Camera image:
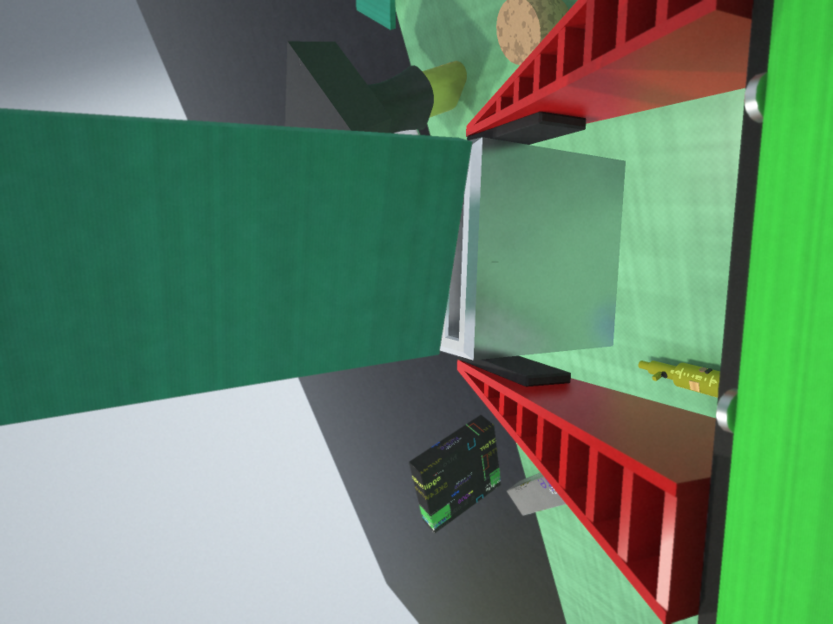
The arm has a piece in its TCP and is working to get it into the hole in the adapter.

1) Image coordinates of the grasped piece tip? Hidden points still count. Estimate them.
(449, 252)
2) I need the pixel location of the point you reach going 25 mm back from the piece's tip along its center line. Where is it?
(304, 260)
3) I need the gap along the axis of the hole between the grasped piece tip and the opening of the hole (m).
0.0234
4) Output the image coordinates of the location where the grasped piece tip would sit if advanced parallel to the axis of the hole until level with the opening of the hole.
(551, 255)
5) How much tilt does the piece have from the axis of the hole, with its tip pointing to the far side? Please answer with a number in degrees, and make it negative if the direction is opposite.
-2
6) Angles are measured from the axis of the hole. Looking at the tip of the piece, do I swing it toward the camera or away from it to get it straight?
Away
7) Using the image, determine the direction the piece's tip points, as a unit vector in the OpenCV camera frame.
[0.86, -0.10, 0.50]
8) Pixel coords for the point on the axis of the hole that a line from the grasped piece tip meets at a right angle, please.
(364, 256)
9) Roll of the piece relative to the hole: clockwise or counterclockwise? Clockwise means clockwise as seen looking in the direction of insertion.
clockwise
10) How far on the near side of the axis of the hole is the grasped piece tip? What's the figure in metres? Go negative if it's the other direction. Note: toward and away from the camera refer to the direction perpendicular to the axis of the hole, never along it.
+0.0306
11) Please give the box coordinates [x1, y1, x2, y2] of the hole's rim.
[446, 176, 463, 338]
